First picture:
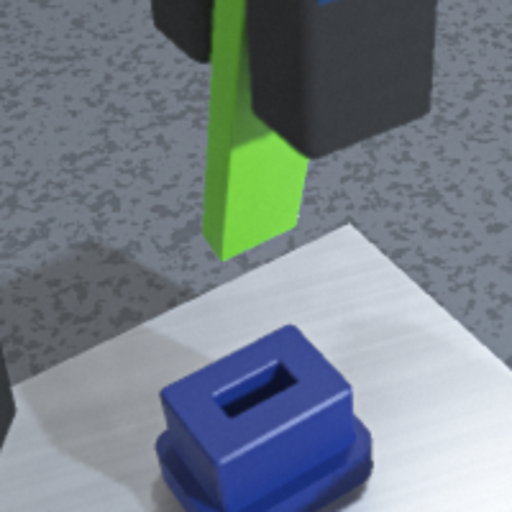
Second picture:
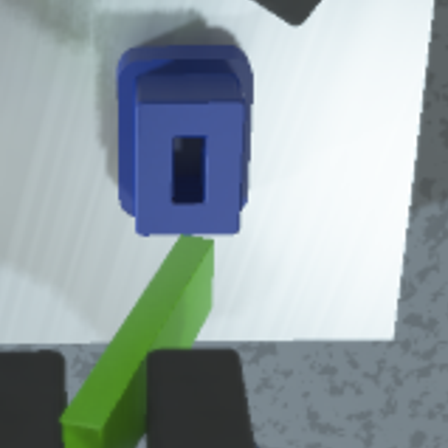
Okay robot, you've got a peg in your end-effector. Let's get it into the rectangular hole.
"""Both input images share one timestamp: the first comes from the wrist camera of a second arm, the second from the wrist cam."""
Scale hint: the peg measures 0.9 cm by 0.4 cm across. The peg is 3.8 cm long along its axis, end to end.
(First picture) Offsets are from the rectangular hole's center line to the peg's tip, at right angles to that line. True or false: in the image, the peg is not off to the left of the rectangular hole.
True
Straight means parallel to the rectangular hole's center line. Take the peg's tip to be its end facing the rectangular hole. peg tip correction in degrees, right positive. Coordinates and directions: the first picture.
8
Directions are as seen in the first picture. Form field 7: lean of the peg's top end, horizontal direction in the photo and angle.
Right, 8°
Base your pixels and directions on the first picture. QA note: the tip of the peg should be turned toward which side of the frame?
Right
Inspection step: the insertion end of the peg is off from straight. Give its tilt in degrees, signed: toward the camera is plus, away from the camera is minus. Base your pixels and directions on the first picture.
-18°
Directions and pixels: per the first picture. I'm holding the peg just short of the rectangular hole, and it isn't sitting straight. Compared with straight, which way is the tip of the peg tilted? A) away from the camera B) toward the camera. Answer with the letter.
A
